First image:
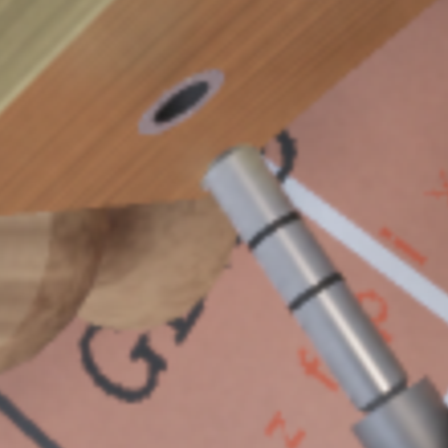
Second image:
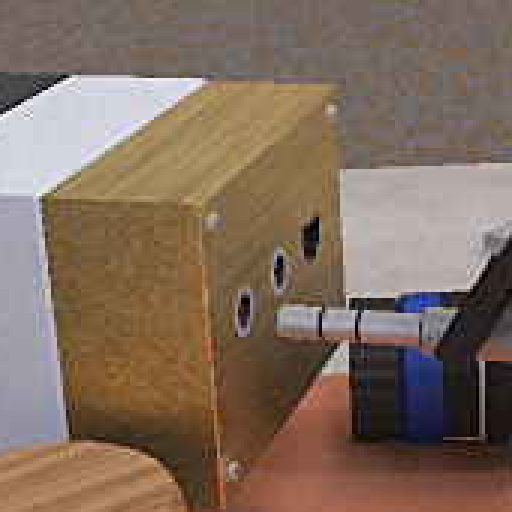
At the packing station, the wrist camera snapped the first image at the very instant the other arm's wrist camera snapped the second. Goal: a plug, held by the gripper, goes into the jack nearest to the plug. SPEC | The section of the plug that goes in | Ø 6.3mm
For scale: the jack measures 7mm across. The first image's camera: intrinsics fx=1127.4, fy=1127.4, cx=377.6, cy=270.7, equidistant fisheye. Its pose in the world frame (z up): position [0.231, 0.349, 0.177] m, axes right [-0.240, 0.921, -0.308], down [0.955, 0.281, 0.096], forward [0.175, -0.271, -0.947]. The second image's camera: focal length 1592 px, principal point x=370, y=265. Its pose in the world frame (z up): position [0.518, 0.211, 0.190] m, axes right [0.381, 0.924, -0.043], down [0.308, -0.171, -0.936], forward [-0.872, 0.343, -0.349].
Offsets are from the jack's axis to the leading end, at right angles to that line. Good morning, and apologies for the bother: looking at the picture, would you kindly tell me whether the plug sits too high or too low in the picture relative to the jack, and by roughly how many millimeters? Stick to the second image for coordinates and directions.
Too low, by 1.4 mm
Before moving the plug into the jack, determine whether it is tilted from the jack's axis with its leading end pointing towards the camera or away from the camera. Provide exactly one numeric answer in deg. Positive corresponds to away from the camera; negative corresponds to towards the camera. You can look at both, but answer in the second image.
2
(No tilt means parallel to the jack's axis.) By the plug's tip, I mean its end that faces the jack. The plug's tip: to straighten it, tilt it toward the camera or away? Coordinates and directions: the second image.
Toward, by 2°.
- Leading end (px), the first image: x=225, y=157
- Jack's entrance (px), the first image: x=181, y=102
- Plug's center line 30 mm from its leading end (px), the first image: x=388, y=401
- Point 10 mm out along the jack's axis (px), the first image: x=234, y=178
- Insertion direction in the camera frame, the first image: [-0.58, -0.81, 0.11]
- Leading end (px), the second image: x=279, y=320
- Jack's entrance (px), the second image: x=244, y=311
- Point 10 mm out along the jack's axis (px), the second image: x=292, y=314
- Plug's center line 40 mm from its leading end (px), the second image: x=478, y=335
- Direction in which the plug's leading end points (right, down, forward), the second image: [-0.96, -0.06, 0.29]
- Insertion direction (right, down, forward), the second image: [-0.96, -0.05, 0.26]
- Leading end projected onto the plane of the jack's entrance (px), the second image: x=244, y=318
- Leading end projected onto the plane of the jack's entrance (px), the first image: x=187, y=103
